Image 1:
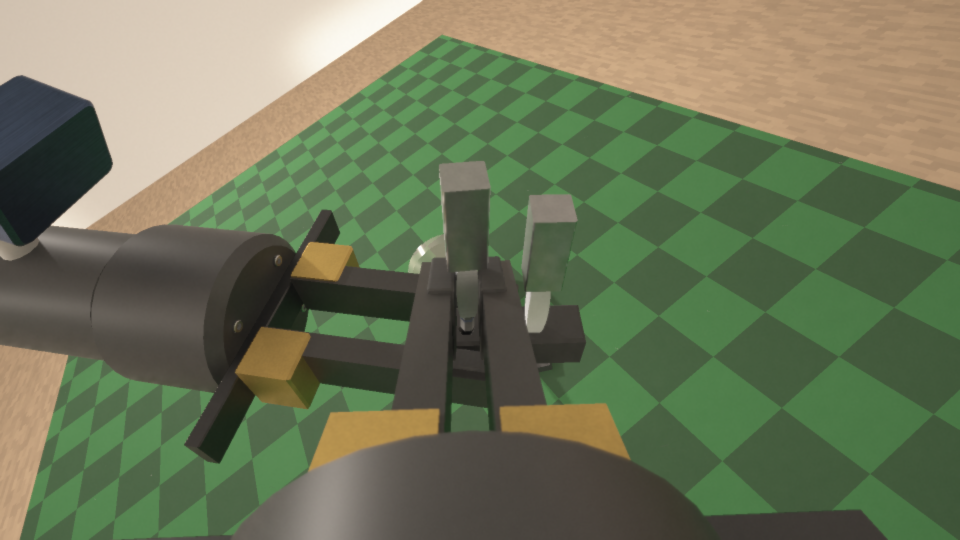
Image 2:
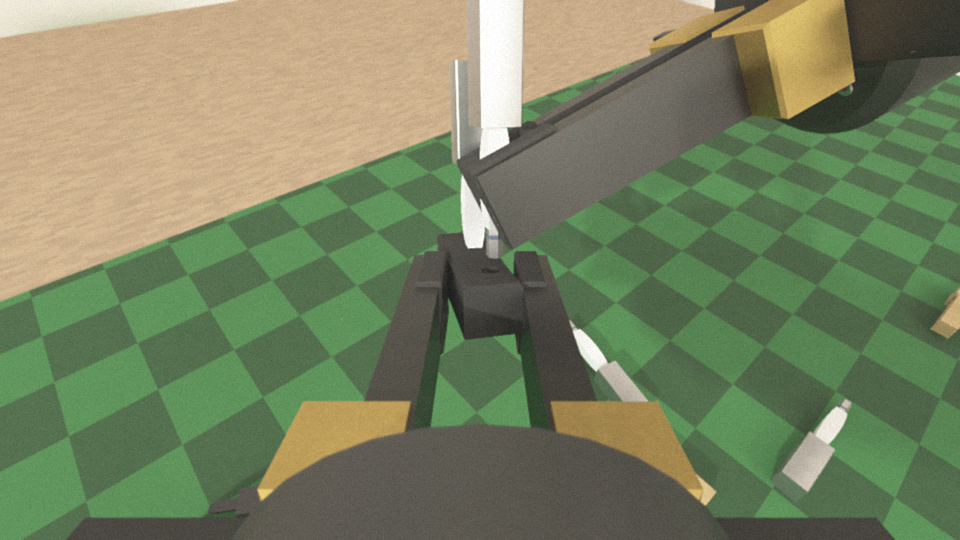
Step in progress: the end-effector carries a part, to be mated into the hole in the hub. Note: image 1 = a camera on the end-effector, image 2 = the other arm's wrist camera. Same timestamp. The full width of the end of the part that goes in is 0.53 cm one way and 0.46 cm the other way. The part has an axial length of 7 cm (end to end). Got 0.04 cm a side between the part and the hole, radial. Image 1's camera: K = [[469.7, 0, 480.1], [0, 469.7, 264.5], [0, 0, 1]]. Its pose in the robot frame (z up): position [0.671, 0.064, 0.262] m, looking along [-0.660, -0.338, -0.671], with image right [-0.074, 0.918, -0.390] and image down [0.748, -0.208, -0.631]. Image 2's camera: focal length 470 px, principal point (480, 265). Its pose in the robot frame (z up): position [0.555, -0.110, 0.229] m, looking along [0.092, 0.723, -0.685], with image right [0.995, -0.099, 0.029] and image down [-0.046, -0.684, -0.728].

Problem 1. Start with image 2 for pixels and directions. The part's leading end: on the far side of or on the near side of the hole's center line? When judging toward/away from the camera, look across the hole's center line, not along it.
far side

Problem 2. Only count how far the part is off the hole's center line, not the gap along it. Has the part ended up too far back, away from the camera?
Yes

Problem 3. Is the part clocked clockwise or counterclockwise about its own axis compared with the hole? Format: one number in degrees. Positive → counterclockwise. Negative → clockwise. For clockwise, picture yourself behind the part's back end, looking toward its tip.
+5
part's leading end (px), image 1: (467, 326)
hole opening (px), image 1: (466, 328)
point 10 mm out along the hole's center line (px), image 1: (465, 313)
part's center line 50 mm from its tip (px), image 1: (465, 229)
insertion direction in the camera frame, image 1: [-0.01, 0.66, 0.75]
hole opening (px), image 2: (490, 270)
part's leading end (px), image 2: (495, 256)
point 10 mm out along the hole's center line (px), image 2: (490, 238)
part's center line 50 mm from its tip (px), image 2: (494, 80)
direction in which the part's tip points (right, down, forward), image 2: [0.01, 0.94, 0.34]
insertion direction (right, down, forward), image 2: [0.01, 0.94, 0.34]
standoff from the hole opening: 4.3 mm
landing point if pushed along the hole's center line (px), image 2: (495, 269)
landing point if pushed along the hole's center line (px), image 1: (467, 332)
